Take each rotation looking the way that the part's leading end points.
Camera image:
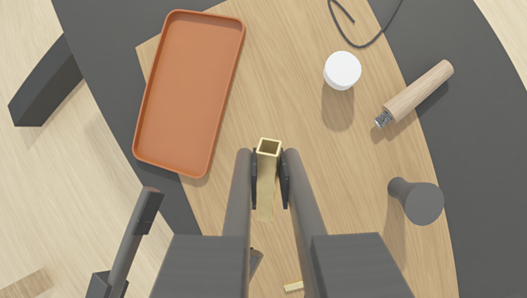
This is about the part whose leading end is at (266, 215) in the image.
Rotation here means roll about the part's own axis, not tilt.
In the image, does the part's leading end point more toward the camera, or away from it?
Away
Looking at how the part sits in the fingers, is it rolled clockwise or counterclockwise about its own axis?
Clockwise
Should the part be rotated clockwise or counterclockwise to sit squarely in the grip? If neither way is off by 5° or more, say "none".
Counterclockwise
